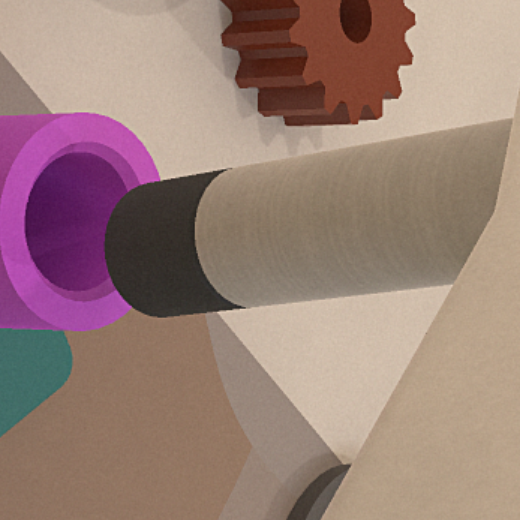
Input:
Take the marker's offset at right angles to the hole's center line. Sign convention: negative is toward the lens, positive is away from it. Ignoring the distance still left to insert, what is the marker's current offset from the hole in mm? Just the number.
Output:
3
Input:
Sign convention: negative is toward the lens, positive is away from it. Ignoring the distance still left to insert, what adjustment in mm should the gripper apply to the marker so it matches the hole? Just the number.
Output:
-3
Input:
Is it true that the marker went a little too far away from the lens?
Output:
Yes
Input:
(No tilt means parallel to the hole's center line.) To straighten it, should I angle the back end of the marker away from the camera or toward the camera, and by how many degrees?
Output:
Away from the camera, 6 degrees
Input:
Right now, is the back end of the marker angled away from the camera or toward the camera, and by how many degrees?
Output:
Toward the camera, 6 degrees
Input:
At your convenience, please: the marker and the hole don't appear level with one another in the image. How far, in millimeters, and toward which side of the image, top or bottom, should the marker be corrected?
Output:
Toward the top, 3 mm
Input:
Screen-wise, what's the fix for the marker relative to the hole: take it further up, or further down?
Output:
Take it further up on the screen.
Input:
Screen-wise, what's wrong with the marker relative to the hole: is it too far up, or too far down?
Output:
It's too far down on the screen.
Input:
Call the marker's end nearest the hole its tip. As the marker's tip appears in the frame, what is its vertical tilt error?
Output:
Tip tilted down
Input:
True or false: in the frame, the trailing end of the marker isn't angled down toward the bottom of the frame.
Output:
True
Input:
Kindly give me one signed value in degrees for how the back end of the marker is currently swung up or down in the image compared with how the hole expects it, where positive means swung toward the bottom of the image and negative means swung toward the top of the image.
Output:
-6°
